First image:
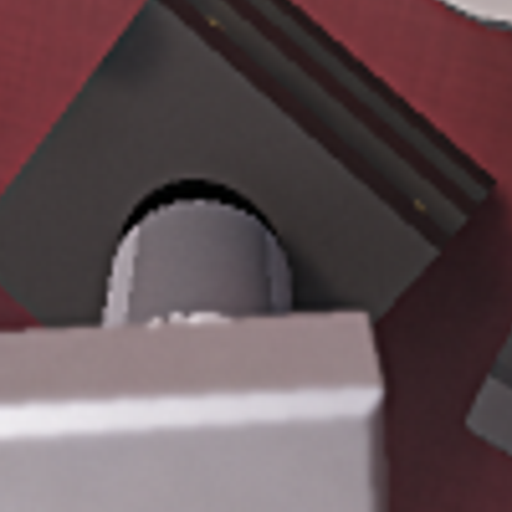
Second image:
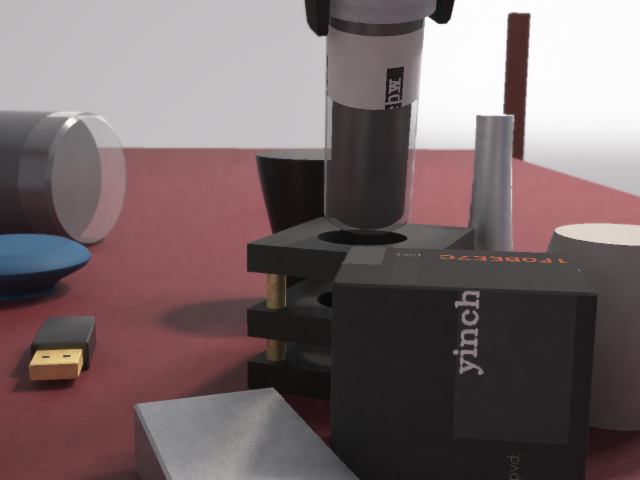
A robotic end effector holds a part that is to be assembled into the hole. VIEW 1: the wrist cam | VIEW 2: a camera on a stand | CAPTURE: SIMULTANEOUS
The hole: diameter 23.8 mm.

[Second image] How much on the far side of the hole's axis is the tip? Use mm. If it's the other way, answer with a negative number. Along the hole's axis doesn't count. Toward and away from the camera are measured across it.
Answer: -2.1
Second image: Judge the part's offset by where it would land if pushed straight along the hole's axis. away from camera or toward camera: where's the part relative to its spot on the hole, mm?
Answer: toward camera, 2.1 mm
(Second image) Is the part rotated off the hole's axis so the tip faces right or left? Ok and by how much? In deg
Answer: Left, 1.2°
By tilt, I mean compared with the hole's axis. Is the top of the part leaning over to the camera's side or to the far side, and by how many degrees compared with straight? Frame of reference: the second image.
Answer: To the camera's side, 21.6 degrees.
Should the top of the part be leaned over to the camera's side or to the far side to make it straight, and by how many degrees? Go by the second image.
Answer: To the far side, 21.6 degrees.
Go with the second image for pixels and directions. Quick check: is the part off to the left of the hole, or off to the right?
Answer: It's off to the right.
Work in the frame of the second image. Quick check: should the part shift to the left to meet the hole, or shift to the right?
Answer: It should shift to the left.
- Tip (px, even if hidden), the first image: (200, 280)
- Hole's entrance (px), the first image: (200, 268)
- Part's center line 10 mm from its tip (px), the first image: (199, 314)
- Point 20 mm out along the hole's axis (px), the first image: (138, 315)
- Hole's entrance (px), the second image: (362, 237)
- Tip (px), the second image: (366, 214)
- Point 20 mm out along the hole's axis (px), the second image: (363, 160)
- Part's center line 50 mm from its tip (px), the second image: (375, 25)
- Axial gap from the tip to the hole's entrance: 6.2 mm
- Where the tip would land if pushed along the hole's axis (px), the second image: (366, 238)
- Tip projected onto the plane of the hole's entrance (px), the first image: (217, 267)
